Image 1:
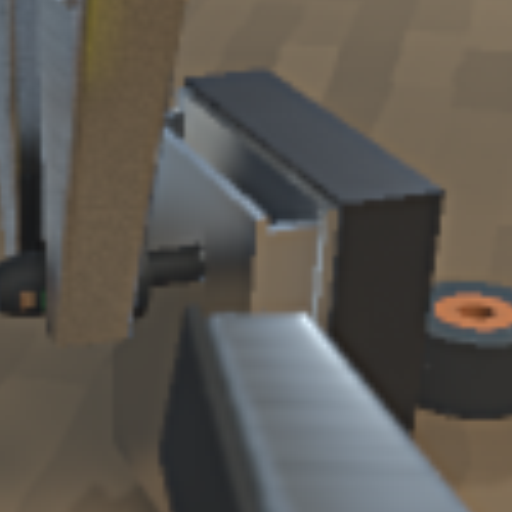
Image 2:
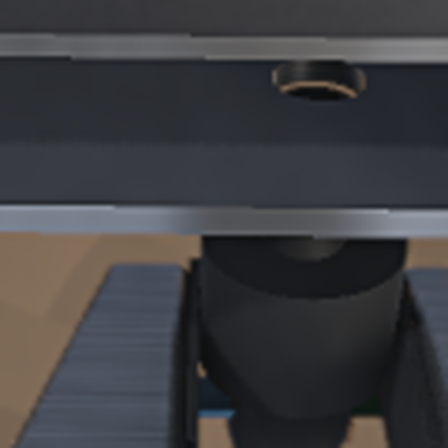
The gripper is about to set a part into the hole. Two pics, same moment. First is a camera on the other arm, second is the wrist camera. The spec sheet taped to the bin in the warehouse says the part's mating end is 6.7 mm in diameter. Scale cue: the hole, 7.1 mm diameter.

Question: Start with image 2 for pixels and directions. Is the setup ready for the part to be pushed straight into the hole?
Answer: Yes. It's lined up and straight, so guide it straight in.
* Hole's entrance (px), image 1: [198, 262]
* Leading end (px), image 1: [198, 263]
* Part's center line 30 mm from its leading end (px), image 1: [39, 283]
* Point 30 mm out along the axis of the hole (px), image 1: [39, 283]
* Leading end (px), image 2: [316, 104]
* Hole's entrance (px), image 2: [316, 103]
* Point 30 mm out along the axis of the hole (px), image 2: [289, 394]
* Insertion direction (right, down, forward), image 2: [0.01, -0.77, -0.64]
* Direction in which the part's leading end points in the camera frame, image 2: [0.01, -0.77, -0.64]
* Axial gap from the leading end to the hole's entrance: 0.2 mm
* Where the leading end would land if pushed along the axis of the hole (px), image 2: [316, 103]
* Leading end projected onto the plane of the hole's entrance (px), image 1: [198, 262]
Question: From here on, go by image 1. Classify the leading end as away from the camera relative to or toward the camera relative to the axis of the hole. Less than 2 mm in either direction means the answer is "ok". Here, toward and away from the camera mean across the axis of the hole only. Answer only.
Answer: ok
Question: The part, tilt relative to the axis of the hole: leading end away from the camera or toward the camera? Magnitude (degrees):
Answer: 0.0°
